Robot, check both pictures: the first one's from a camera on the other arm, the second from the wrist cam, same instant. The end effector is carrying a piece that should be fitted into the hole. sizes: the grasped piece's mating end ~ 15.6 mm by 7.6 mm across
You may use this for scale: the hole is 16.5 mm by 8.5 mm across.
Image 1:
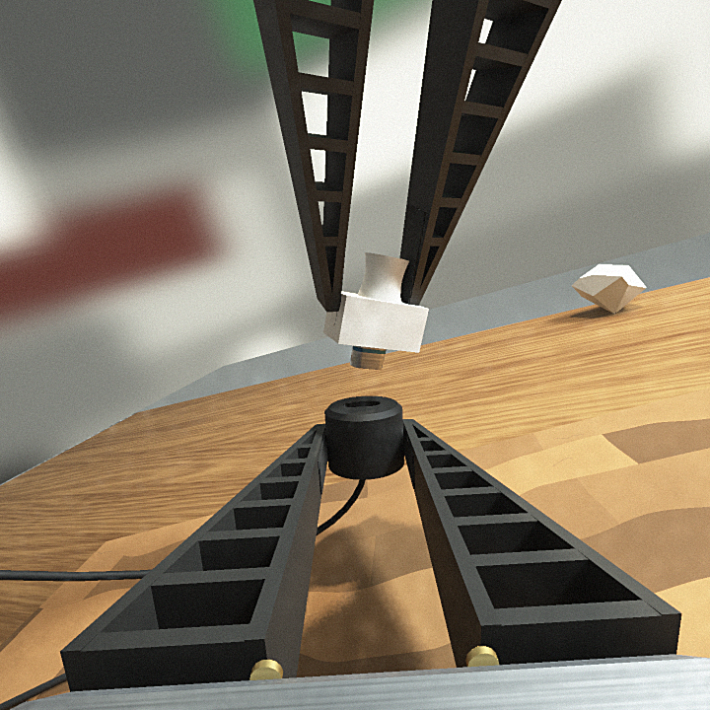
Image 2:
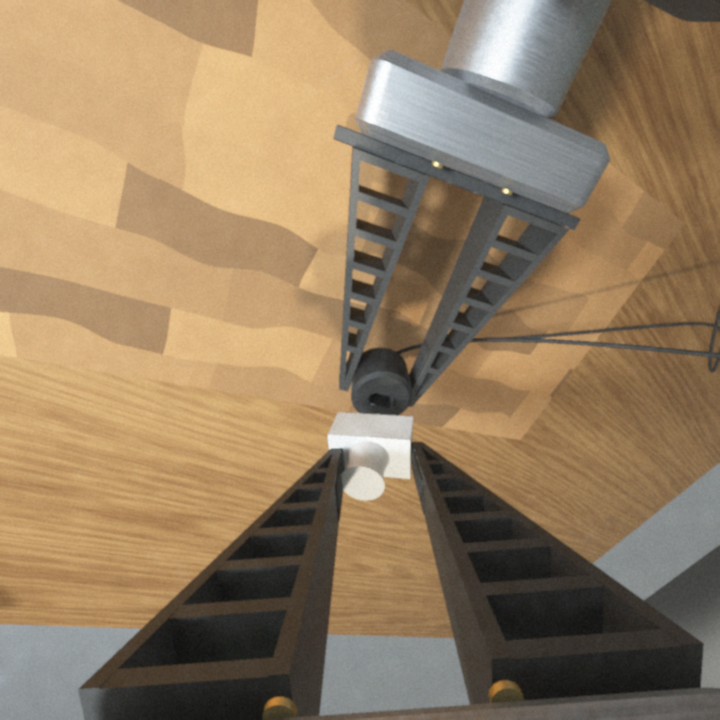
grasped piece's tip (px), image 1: [366, 366]
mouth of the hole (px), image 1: [361, 403]
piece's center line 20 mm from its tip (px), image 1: [374, 323]
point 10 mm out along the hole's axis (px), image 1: [360, 382]
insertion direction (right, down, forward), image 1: [0.05, 0.99, 0.16]
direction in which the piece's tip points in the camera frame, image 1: [-0.18, 0.96, 0.21]
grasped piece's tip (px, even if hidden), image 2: [378, 420]
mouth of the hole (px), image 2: [382, 400]
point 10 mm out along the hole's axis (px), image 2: [383, 412]
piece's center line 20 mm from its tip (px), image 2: [372, 442]
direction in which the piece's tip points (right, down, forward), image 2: [0.17, -0.43, 0.89]
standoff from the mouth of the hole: 17.1 mm
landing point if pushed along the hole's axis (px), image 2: [377, 400]
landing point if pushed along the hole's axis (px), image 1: [367, 403]

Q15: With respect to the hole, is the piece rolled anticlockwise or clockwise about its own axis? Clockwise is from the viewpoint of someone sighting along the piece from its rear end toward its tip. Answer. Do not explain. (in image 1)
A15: anticlockwise

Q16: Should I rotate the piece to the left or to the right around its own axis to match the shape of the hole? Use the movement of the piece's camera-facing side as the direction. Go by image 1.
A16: left

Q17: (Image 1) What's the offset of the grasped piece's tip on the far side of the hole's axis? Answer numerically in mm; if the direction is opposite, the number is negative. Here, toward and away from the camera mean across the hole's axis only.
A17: 0.7

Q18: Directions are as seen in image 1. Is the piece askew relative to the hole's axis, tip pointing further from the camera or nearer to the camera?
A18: further

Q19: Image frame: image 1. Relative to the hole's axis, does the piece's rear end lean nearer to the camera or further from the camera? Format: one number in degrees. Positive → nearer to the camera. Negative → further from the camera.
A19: 4

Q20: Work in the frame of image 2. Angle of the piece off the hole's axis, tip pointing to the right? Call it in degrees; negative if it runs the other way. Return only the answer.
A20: 11

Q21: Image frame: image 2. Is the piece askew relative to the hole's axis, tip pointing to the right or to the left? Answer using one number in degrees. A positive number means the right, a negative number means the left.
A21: 11
